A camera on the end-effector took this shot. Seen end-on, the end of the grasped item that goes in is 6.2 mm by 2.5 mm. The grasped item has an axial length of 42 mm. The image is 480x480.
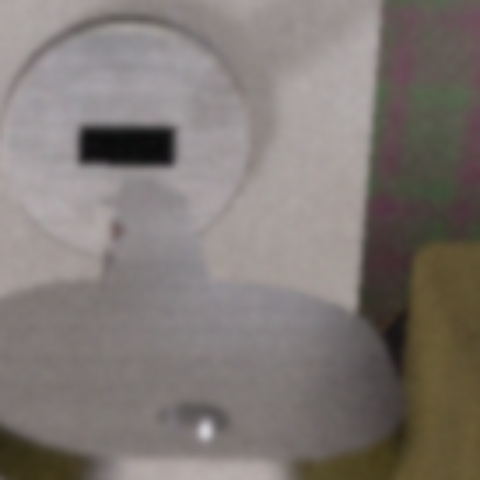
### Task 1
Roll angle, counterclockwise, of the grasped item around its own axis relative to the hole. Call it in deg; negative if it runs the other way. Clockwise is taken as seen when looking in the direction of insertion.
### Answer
0
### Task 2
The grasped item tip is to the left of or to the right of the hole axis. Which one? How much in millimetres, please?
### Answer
Left, 0.3 mm
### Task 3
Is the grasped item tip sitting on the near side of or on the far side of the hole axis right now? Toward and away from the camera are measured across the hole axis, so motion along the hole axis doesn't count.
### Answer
Far side
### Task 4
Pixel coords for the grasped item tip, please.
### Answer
(133, 194)
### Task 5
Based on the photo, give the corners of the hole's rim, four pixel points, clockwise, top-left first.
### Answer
(78, 123), (177, 125), (175, 168), (76, 166)
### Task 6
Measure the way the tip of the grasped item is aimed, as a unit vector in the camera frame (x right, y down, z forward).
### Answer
[0.02, -0.33, 0.94]
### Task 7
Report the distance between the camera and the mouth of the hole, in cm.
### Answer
18.0 cm
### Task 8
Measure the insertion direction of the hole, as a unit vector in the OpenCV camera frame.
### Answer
[0.02, -0.33, 0.94]
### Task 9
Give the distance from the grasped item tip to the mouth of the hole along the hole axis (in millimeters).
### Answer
5.7 mm
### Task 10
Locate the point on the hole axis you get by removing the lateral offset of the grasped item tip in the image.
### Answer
(134, 175)
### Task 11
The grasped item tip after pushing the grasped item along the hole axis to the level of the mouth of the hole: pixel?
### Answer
(126, 164)
